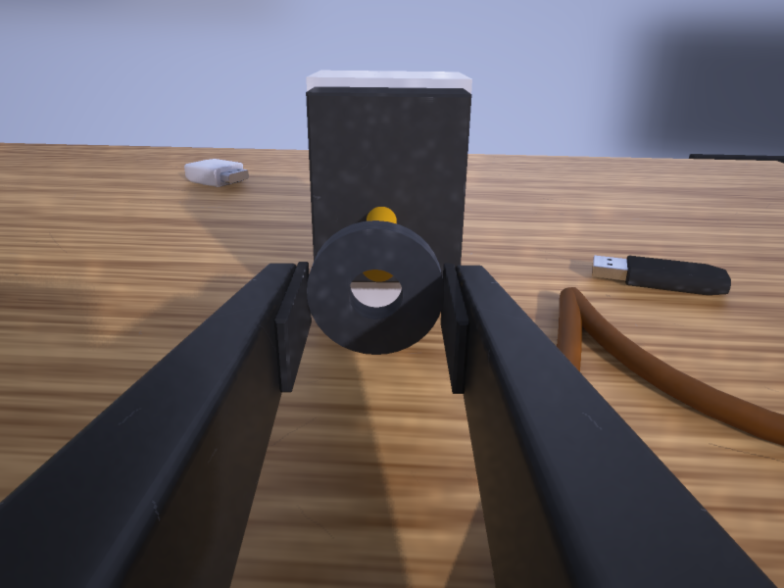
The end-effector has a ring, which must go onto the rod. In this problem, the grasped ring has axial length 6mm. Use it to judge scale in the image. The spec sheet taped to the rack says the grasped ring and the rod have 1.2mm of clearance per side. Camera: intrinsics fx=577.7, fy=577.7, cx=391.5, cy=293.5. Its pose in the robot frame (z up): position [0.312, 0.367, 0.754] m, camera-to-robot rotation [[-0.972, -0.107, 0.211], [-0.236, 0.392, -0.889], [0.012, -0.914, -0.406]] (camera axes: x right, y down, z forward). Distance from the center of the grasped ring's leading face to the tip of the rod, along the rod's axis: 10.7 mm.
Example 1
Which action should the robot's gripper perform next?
It's lined up and straight, so guide it straight on.
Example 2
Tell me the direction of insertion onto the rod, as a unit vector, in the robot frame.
[0.24, -0.97, 0.00]
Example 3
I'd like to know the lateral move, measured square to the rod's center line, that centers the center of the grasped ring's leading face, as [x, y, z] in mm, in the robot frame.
[-0.3, -0.1, 0.0]
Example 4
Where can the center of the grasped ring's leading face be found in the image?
[376, 283]
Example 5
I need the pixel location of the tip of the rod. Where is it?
[378, 264]
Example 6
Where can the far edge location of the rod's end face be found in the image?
[377, 281]
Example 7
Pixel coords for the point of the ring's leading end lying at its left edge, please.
[310, 279]
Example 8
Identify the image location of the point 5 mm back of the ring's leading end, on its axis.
[375, 293]
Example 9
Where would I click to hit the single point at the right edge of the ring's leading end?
[441, 287]
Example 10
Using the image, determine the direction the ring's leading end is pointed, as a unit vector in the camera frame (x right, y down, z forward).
[0.00, -0.41, 0.91]
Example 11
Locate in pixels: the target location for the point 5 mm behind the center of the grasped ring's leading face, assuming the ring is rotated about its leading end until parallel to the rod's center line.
[375, 293]
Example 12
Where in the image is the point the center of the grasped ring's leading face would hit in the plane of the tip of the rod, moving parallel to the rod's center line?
[377, 264]
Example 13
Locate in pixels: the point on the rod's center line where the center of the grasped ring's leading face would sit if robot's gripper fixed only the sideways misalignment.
[377, 283]
